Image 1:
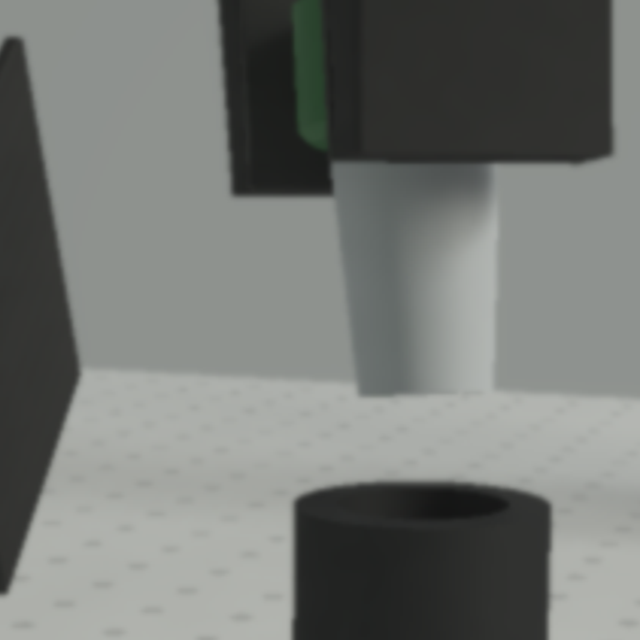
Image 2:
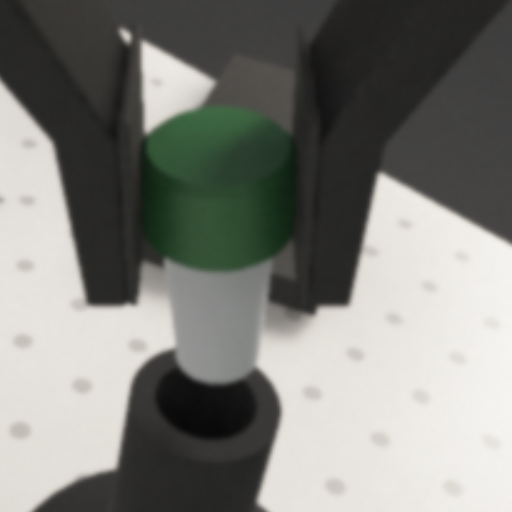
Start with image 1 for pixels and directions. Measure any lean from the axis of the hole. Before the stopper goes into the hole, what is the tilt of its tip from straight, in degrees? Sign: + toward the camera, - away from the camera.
+9°

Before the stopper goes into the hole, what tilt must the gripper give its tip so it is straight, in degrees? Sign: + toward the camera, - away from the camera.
-9°

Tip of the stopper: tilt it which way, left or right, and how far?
4° to the left

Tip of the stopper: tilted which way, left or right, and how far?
4° to the right

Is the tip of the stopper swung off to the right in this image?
Yes.
